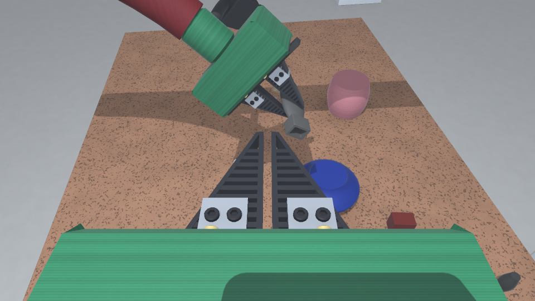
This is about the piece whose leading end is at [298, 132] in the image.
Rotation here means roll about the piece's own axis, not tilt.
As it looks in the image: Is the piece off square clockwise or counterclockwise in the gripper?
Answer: counterclockwise
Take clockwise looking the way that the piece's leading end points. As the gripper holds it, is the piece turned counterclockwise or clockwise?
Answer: clockwise
